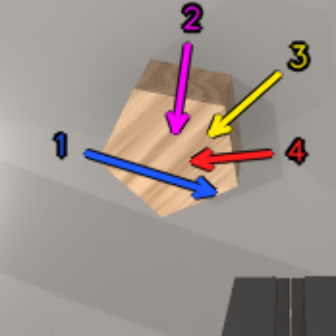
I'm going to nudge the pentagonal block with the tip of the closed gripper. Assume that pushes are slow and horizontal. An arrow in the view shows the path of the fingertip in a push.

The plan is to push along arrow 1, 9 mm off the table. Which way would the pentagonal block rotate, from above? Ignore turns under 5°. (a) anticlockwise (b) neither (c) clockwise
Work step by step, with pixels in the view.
The push goes from (87, 153) to (212, 192).
In the view, it goes mostly right.
The center of mass is at (177, 134). Projected to the push's height, it's at (181, 124).
The push's line passes below the center of mass.
Pushing right, below the center of mass, turns it counterclockwise.
Answer: a
